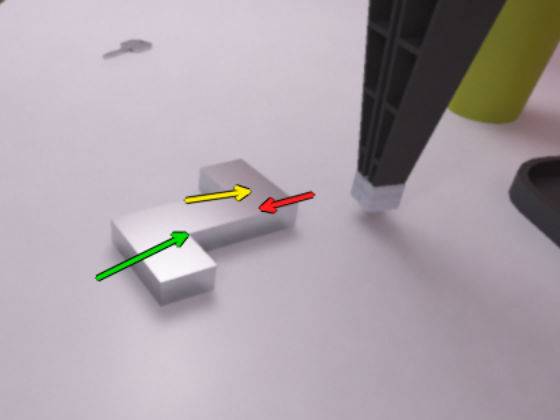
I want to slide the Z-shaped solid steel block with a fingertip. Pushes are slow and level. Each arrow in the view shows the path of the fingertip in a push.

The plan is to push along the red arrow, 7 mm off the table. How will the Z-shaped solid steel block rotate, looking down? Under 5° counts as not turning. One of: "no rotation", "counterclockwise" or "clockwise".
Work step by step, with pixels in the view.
The push goes from (311, 194) to (262, 208).
In the view, it goes mostly left.
The center of mass is at (206, 222).
The push's line passes through the center of mass.
Pushing left, through the center of mass, slides it with almost no turn.
Answer: no rotation
